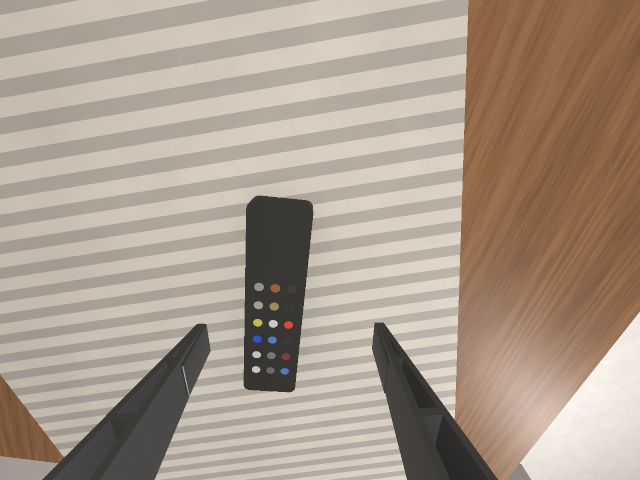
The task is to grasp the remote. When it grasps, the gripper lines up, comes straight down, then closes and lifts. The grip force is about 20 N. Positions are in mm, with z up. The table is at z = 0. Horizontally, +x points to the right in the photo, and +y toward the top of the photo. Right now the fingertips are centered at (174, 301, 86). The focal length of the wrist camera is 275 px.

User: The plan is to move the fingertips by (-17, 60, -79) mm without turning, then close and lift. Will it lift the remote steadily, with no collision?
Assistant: No.

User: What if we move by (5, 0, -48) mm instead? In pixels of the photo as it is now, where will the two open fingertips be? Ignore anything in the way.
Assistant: (242, 286) and (365, 286)
